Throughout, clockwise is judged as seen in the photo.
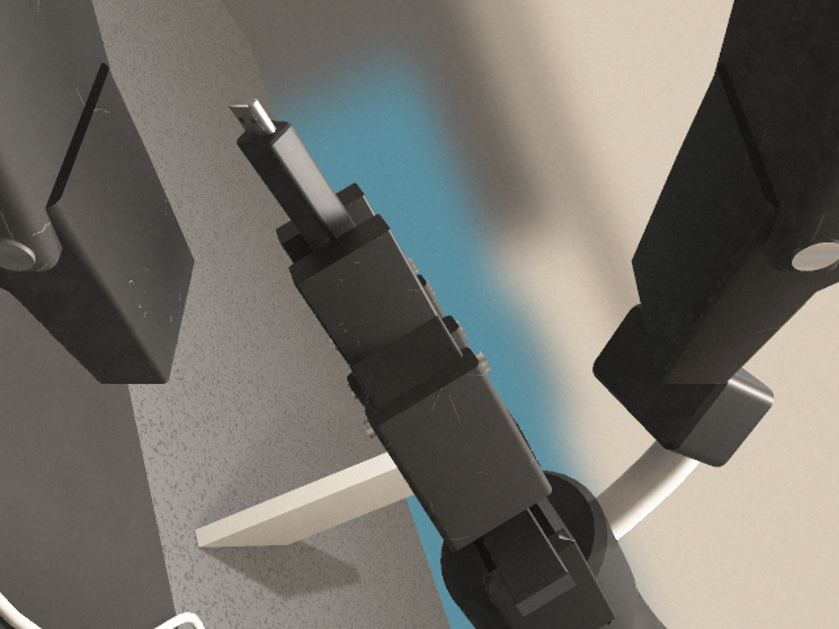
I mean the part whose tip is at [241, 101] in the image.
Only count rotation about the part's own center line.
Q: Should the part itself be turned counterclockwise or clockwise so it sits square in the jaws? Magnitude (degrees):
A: Clockwise, 30°
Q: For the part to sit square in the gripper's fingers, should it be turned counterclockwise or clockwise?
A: Clockwise
